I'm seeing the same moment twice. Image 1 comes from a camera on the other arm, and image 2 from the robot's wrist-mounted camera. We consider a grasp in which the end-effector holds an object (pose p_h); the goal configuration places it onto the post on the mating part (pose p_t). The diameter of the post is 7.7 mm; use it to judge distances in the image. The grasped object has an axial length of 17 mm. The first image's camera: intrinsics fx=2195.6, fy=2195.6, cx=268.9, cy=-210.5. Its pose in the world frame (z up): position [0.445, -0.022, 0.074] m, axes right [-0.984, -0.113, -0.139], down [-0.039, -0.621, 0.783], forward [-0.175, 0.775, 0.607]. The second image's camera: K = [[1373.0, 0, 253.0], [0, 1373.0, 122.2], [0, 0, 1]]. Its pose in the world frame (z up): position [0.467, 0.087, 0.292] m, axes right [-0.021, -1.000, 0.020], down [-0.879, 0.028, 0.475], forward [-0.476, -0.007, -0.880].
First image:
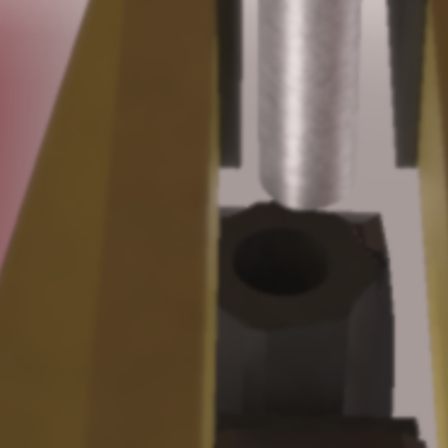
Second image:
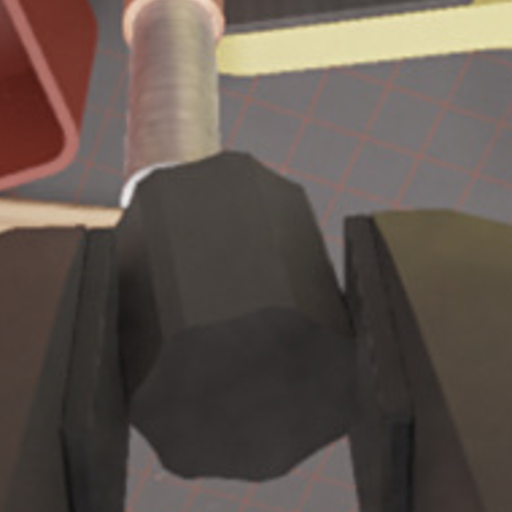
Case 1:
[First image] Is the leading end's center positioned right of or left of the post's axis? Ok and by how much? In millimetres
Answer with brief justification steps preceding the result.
Leading end at [282, 261], post at [307, 172]
Gap along the axis ≈ 6.8 mm
Pushed straight on, it lands at [282, 203]
Its miss has a component of 24.7 px left
Scale that way ≈ 12.86 px/mm
Offset = 24.7 / 12.86 = 1.9 mm
Final answer: 1.9 mm left
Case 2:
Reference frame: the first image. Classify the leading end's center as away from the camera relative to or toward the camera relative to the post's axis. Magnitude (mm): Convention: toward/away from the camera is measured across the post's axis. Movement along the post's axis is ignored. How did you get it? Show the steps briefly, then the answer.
The first image: leading end at [282, 261], post at [307, 172]
The second image: leading end at [210, 235], post at [172, 202]
Let g be the gap along the axis, d the offset away from the first image's camera, and s the offset to the right in the first image
s ≈ -1.9 mm
In the first image it looks 7.0 mm out along the axis: 0.68 g - 0.74 d - 0.01 s = 7.0
In the second image it looks 2.8 mm across the axis (right is positive): -0.98 d + 0.19 s = 2.8
Solving: g = 6.8 mm, d = -3.2 mm
Final answer: 3.2 mm toward
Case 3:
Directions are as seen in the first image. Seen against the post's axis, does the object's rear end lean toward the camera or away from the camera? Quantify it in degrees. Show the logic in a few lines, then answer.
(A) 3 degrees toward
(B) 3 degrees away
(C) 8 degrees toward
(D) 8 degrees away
Leading end at [282, 261]
10 mm back along its center line: [277, 355]
If it were straight, that would be at [281, 342]
The difference has a component of 13.6 px toward the camera
At about 9.95 px/mm, that's 13.6 / 9.95 = 1.4 mm
Its rear end leans asin(1.4 / 10) = 8° that way, so its leading end points away from the camera
Final answer: C
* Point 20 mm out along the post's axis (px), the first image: [305, 336]
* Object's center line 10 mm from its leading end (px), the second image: [232, 326]
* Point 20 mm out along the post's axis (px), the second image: [170, 396]
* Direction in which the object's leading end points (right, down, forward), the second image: [-0.17, -0.54, 0.82]
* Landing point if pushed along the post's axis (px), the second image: [209, 177]
